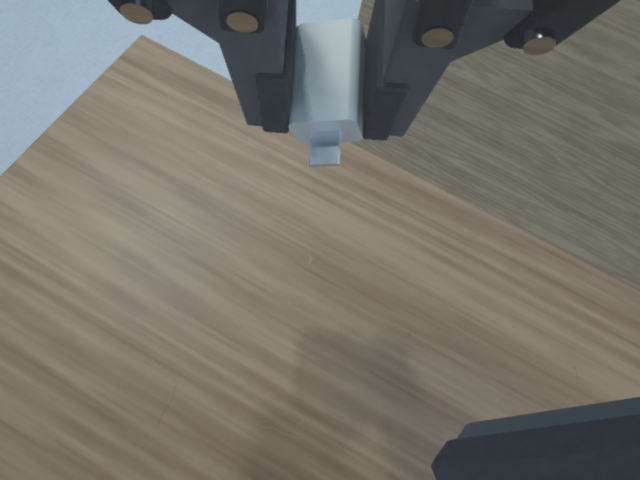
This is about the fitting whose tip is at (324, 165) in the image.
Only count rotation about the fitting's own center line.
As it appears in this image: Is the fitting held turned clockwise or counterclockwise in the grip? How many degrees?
Counterclockwise, 16.3°
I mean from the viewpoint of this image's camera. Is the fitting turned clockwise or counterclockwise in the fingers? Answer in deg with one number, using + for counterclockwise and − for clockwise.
16.3
